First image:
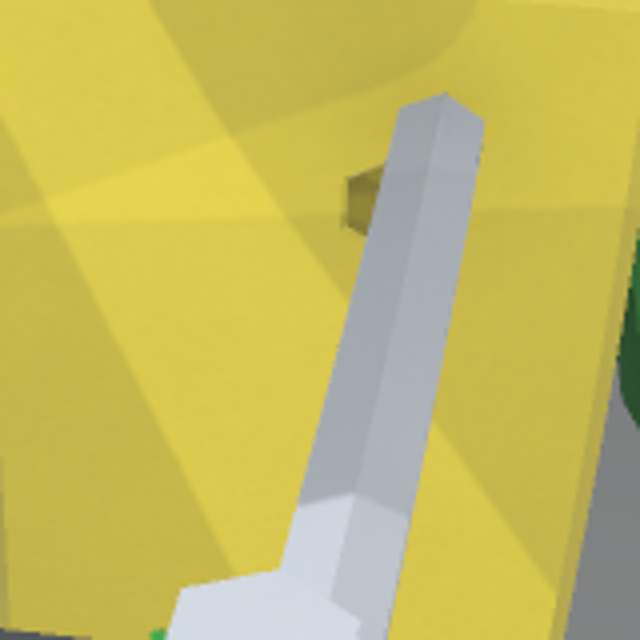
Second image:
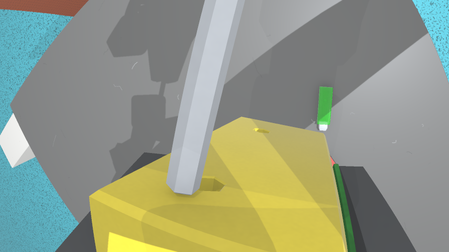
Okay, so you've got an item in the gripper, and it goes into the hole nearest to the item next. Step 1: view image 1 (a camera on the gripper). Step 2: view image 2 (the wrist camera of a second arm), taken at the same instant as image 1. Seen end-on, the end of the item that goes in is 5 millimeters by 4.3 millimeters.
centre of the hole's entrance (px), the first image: (394, 209)
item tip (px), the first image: (440, 132)
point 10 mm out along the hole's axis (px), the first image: (390, 322)
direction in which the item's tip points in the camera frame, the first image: [0.25, -0.60, 0.76]
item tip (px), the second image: (182, 187)
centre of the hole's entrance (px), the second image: (207, 183)
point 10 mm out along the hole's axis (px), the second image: (215, 124)
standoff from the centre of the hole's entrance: 0.9 mm
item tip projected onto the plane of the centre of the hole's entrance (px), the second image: (182, 192)
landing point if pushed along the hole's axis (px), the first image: (440, 124)
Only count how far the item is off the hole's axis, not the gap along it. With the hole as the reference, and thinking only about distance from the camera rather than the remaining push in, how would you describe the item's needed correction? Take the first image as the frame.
Further from the camera
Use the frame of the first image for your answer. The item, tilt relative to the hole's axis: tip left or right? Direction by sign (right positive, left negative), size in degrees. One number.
6
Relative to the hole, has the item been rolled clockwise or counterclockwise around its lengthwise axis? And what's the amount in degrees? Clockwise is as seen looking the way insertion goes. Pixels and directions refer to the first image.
clockwise, 2°
